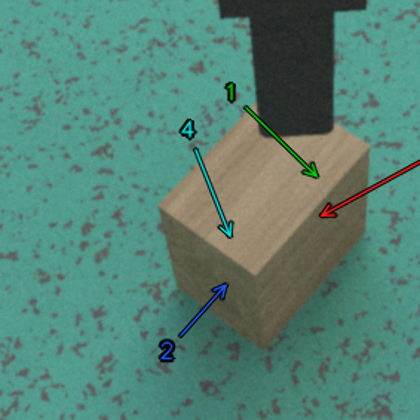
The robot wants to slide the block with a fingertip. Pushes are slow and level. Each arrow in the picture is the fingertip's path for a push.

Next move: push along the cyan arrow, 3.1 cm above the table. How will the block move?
It slides, and turns counterclockwise by about 35° (seen from above).
